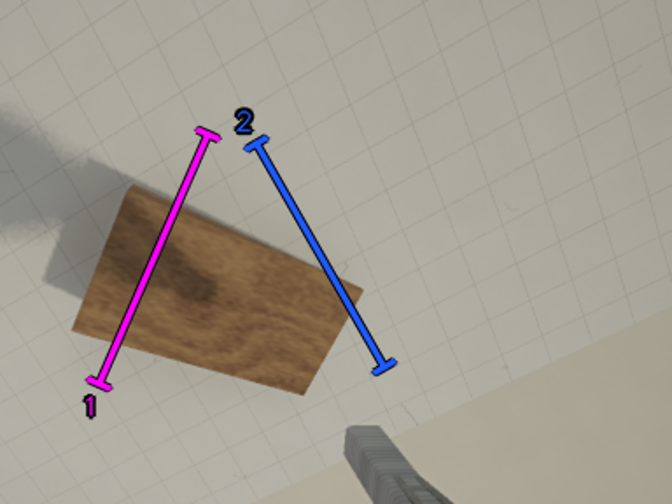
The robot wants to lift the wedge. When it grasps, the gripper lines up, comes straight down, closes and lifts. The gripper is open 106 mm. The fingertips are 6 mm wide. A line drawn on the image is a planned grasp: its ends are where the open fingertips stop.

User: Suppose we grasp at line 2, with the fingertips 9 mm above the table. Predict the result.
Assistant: It slips out of the fingers as they lift.
